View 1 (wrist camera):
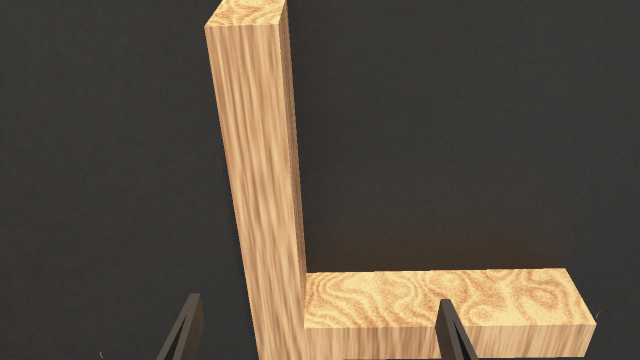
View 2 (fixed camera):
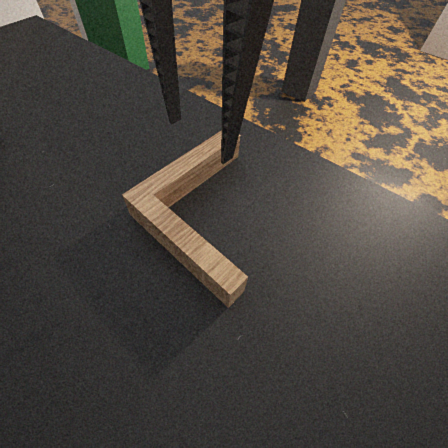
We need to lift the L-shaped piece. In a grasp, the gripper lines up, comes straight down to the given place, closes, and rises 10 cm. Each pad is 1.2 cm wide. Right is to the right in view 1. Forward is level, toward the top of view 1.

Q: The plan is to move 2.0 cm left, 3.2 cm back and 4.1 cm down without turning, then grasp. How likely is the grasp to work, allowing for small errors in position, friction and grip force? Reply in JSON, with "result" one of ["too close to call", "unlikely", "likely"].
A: {"result": "too close to call"}
